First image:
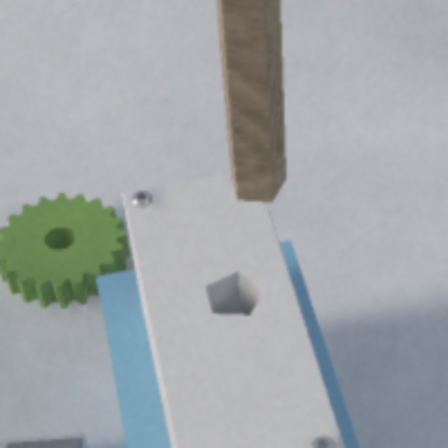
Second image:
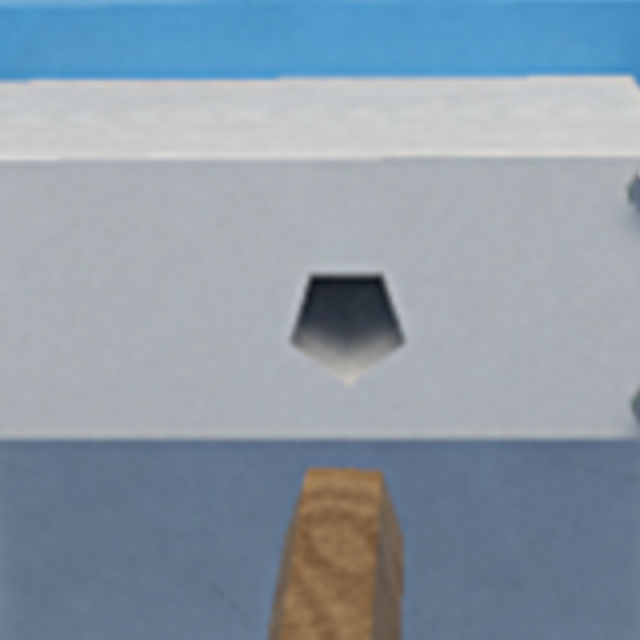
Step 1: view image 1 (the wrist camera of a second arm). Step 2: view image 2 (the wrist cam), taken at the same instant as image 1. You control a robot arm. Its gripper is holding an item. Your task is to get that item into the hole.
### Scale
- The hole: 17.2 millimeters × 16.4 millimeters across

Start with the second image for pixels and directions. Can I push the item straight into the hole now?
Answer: No. Tilt the item's back end 3° right, pivoting on its tip. Shift the item 9 mm closer to the camera. Then guide it straight in.
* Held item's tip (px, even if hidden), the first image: (257, 185)
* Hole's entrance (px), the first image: (234, 294)
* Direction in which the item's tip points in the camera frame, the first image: [-0.03, 0.63, 0.77]
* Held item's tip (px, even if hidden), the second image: (344, 517)
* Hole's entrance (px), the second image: (347, 324)
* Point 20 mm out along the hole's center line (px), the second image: (346, 378)
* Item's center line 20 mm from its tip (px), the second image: (335, 601)
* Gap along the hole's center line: 41 mm
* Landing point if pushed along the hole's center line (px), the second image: (346, 383)
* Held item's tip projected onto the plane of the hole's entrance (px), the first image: (264, 289)

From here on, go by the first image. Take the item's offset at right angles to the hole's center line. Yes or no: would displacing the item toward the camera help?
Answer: Yes

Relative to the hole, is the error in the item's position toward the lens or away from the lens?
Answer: Away from the lens

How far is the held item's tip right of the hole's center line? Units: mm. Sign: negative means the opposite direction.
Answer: 9

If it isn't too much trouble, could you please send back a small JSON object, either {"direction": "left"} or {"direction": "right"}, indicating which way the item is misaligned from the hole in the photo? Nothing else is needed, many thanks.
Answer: {"direction": "right"}
